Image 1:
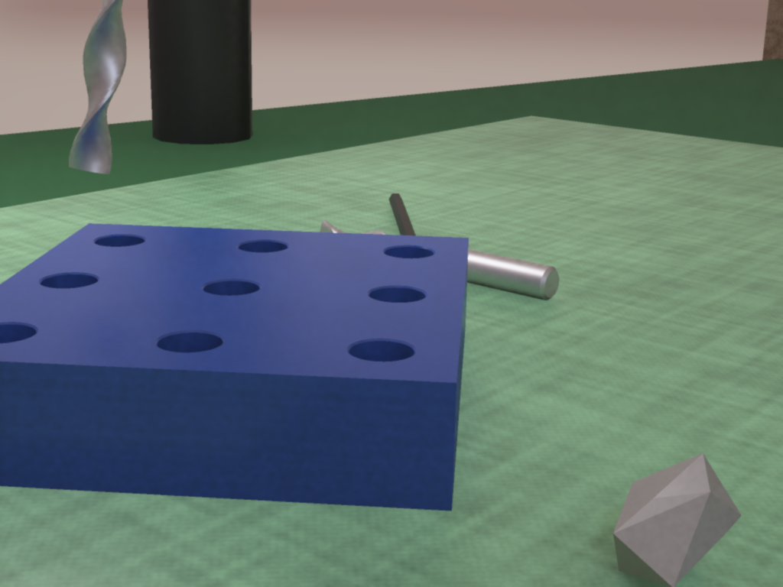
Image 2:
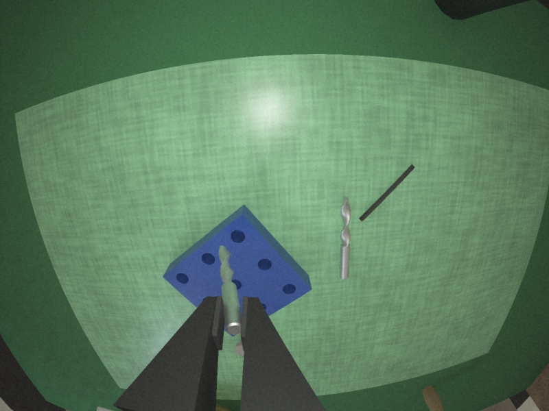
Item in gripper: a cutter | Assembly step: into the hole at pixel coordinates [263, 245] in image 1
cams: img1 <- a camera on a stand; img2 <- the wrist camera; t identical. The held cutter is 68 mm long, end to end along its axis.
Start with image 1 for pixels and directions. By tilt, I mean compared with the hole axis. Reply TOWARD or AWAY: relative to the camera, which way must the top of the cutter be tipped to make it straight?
TOWARD
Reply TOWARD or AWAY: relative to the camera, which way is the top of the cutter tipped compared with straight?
AWAY
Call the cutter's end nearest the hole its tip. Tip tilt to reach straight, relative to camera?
4° away from the camera.
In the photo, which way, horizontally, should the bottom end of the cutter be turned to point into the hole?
Right
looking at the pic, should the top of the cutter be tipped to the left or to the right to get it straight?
left
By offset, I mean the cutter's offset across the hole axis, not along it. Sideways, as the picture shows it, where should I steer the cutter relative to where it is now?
Further right
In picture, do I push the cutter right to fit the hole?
Yes
